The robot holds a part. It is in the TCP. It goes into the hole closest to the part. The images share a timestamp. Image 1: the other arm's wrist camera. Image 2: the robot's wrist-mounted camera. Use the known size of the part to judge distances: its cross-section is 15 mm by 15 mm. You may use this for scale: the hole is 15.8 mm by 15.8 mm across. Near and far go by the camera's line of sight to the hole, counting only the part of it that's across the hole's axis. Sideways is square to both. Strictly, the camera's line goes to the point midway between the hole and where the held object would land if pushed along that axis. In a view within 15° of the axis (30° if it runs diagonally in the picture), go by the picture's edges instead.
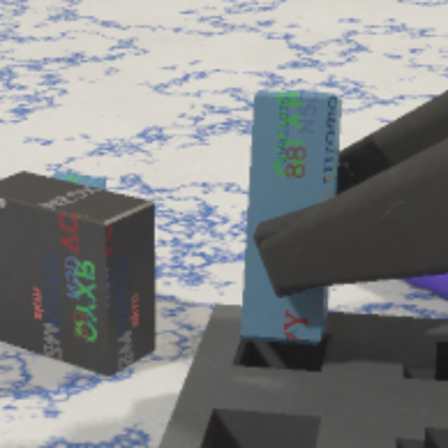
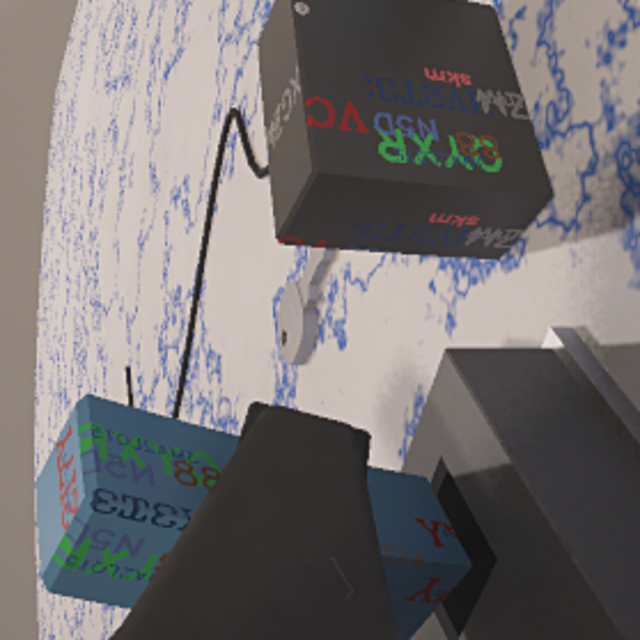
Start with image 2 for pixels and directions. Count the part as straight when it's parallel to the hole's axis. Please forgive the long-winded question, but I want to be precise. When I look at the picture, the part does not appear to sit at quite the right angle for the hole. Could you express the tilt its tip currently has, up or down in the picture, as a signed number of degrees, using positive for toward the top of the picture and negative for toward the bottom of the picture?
-10.1°

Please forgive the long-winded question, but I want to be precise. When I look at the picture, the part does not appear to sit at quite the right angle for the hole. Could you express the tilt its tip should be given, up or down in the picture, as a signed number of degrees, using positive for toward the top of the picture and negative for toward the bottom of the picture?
+10.1°

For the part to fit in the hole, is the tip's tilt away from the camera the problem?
Yes

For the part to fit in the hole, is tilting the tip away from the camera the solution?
No

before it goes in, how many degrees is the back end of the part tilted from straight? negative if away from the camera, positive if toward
+12.6°

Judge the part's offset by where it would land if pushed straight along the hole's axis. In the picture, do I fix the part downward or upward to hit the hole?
Fix it upward in the picture.

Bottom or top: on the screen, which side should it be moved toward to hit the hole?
top
